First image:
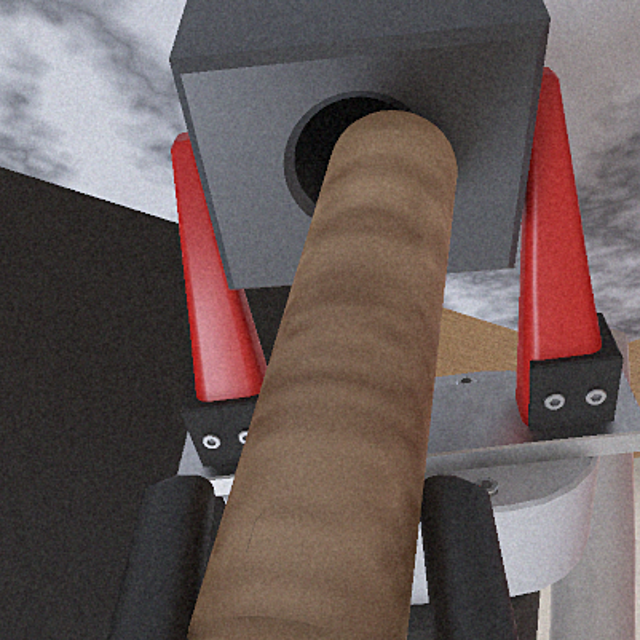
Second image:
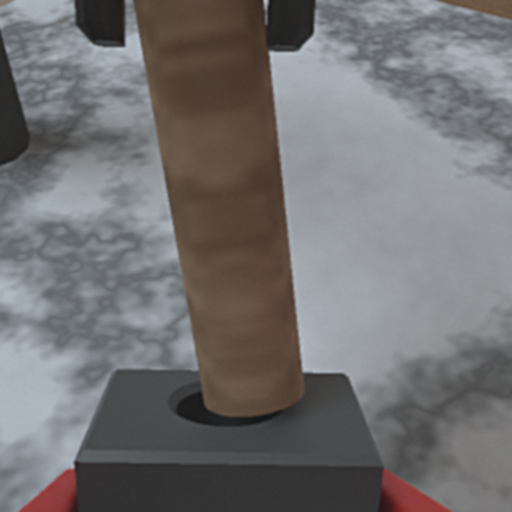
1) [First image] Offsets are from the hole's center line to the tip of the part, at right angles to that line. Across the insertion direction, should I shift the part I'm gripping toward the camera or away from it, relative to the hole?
I should shift it toward the camera.

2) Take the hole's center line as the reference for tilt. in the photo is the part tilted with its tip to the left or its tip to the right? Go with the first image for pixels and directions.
right

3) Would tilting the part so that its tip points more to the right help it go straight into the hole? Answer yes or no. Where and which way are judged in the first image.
no

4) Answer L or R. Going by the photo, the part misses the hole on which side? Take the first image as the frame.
R

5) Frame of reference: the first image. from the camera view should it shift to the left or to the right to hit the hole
to the left

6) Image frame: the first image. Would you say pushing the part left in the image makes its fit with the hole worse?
No
